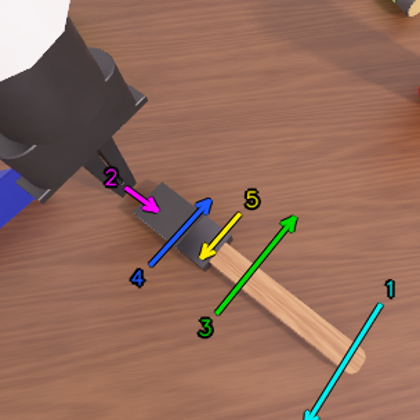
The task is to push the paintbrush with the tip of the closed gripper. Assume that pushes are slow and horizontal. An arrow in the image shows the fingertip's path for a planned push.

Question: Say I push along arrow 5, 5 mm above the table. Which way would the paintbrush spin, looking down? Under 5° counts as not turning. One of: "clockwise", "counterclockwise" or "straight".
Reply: counterclockwise
